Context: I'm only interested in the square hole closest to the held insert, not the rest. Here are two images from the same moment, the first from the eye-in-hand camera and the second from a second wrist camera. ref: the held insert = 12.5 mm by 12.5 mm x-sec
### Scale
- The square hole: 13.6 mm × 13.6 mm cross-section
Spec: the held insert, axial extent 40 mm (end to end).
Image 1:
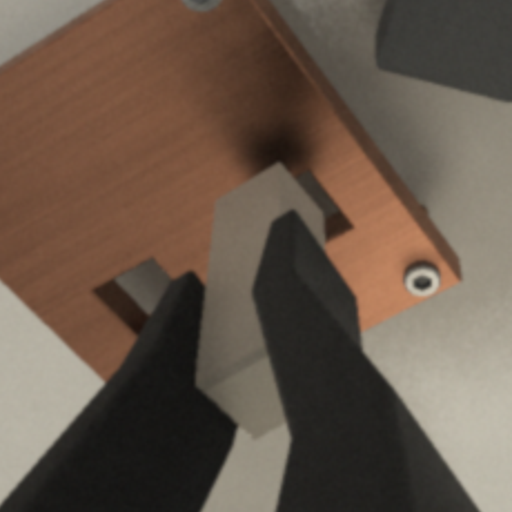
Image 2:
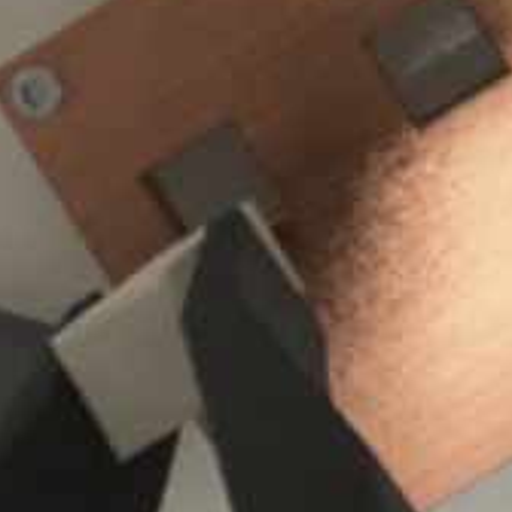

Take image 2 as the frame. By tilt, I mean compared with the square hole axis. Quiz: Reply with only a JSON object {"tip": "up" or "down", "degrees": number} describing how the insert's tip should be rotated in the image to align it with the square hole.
{"tip": "up", "degrees": 2}
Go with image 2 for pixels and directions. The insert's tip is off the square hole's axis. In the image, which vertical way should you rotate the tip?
Up
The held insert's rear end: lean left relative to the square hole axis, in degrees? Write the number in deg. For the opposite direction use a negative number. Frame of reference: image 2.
+5
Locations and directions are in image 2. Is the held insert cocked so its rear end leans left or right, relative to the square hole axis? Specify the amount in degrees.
Left, 5°
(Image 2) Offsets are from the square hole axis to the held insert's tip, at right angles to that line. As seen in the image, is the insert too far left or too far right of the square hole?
Too far right
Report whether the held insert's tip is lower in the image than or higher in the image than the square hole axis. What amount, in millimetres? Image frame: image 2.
Lower, 7.7 mm
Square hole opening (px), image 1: [298, 217]
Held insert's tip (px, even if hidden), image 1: [270, 203]
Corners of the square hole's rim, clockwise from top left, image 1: [243, 208], [308, 172], [351, 227], [288, 261]
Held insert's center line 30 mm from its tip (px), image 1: [267, 338]
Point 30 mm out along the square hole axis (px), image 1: [282, 342]
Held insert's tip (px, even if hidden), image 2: [235, 267]
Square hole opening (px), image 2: [212, 194]
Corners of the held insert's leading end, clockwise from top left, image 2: [176, 252], [249, 207], [295, 283], [221, 328]
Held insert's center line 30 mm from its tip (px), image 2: [168, 338]
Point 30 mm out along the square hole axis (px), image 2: [168, 252]
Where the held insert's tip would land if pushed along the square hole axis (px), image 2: [241, 254]
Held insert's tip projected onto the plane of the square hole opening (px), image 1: [273, 181]
